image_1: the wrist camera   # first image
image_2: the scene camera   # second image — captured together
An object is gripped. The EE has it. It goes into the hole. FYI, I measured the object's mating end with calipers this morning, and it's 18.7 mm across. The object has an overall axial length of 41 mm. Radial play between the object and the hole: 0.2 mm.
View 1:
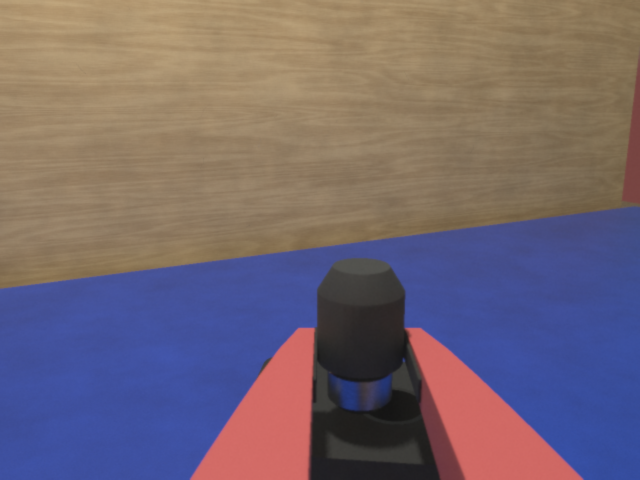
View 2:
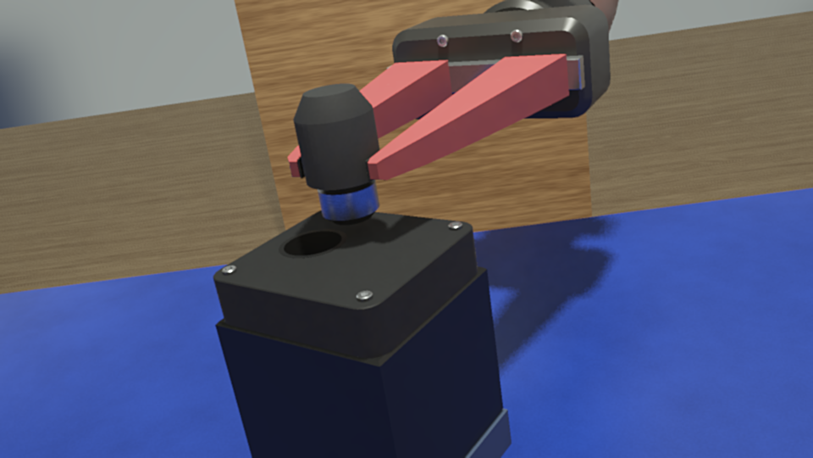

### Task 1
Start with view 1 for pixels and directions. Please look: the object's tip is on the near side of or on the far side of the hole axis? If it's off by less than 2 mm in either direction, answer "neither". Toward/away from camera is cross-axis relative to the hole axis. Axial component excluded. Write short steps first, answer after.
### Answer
View 1: tip at (359, 402), hole at (392, 404)
View 2: tip at (352, 217), hole at (312, 243)
Let g be the gap along the axis, d the offset away from view 1's camera, and s the offset to the right in view 1
s ≈ -9.9 mm
In view 1 it looks 0.1 mm out along the axis: 0.87 g + 0.5 d + 0.02 s = 0.1
In view 2 it looks 5.6 mm out along the axis: 0.93 g - 0.27 d + 0.26 s = 5.6
Solving: g = 6.0 mm, d = -9.8 mm
Final answer: near side
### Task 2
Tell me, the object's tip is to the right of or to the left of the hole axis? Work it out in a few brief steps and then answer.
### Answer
Tip at (359, 402), hole at (392, 404)
Gap along the axis ≈ 6.0 mm
Pushed straight in, it lands at (359, 420)
Its miss has a component of 33.1 px left
Scale that way ≈ 3.33 px/mm
Offset = 33.1 / 3.33 = 9.9 mm
Final answer: left
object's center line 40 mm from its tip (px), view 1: (361, 270)
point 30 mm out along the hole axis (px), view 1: (395, 313)
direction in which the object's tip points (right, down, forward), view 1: [0.00, 0.98, 0.22]
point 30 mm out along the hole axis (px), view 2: (294, 154)
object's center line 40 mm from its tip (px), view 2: (329, 94)
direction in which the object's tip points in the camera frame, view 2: [0.15, 0.91, 0.38]
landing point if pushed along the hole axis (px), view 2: (355, 234)
